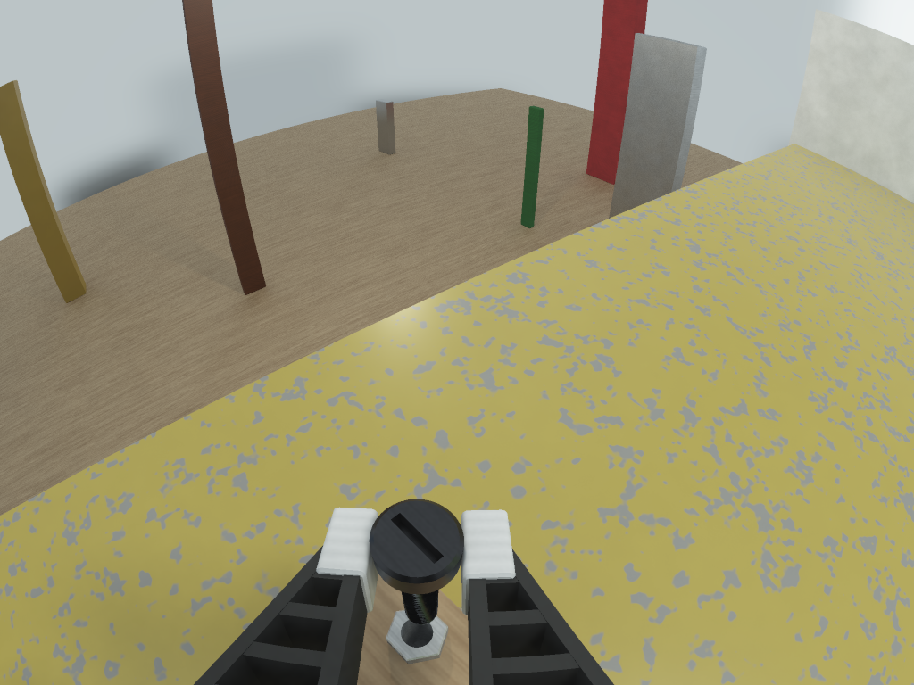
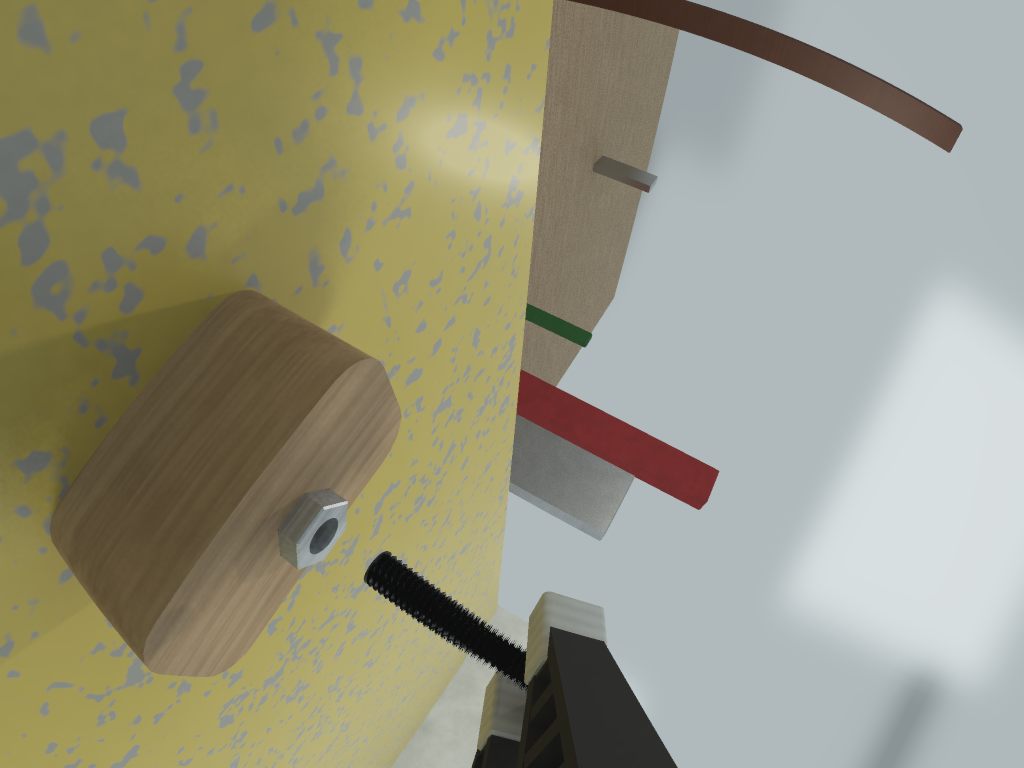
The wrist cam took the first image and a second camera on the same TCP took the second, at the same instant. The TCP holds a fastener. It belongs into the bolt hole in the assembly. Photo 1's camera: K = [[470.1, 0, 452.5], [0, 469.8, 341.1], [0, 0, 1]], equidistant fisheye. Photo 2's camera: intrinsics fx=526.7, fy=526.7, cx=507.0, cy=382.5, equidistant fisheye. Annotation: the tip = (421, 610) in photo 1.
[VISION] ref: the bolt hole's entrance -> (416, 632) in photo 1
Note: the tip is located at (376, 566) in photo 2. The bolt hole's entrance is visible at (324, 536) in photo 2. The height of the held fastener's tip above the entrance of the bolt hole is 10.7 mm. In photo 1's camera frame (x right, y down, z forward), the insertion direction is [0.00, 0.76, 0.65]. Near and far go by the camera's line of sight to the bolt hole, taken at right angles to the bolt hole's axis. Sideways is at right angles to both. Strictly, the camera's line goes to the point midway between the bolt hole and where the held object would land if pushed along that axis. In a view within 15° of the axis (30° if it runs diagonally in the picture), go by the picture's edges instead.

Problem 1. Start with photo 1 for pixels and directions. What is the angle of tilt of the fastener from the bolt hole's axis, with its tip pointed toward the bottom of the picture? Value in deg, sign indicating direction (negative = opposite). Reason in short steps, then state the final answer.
Tip at (421, 610)
30 mm back along its center line: (418, 569)
If it were straight, that would be at (412, 565)
The difference has a component of 4.0 px toward the bottom of the picture
At about 4.81 px/mm, that's 4.0 / 4.81 = 0.8 mm
Its rear end leans asin(0.8 / 30) = 2° that way, so its tip points toward the top of the picture
So: -2

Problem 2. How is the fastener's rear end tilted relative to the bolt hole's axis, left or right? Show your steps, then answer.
Tip at (421, 610)
30 mm back along its center line: (418, 569)
If it were straight, that would be at (412, 565)
The difference has a component of 6.5 px right
At about 5.37 px/mm, that's 6.5 / 5.37 = 1.2 mm
Its rear end leans asin(1.2 / 30) = 2° that way, so its tip points left
So: right

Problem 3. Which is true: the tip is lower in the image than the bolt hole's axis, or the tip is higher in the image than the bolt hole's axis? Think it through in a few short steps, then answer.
Tip at (421, 610), bolt hole at (416, 632)
Gap along the axis ≈ 10.7 mm
Pushed straight in, it lands at (423, 621)
Its miss has a component of 11.3 px toward the top of the picture
Scale that way ≈ 3.52 px/mm
Offset = 11.3 / 3.52 = 3.2 mm
So: higher
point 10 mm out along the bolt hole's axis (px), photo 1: (414, 623)
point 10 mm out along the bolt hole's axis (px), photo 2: (364, 565)
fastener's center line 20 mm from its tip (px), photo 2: (462, 628)
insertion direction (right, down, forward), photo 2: [-0.86, -0.44, 0.26]
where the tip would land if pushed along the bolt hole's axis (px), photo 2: (333, 535)
